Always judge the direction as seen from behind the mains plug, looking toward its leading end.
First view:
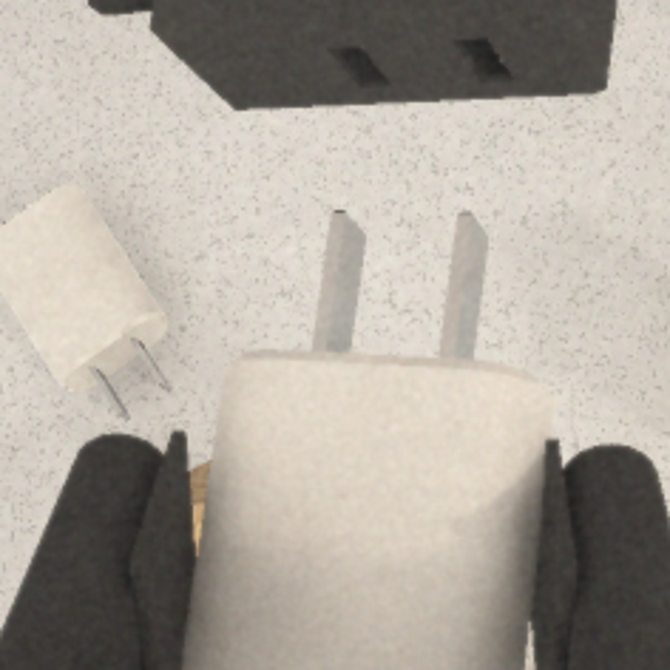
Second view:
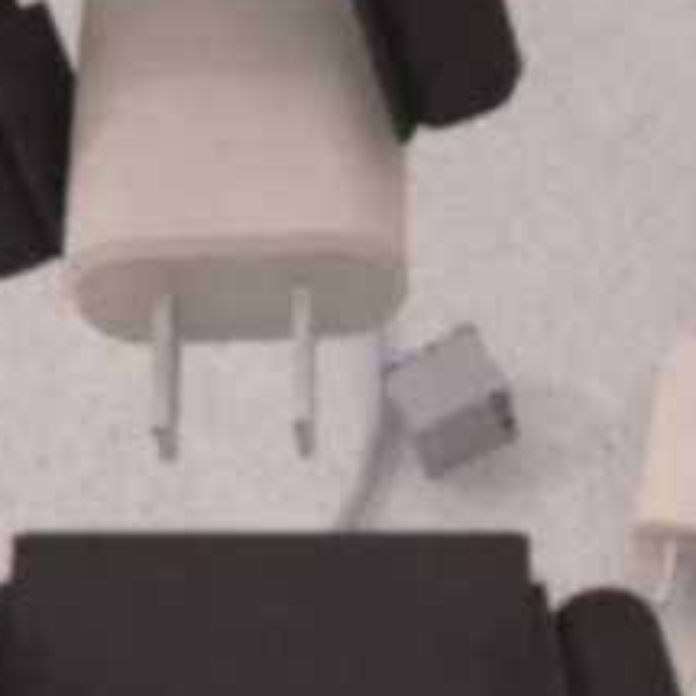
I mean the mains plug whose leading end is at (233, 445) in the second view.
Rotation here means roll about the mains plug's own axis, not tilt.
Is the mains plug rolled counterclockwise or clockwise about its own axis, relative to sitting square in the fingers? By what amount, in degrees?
17° counterclockwise
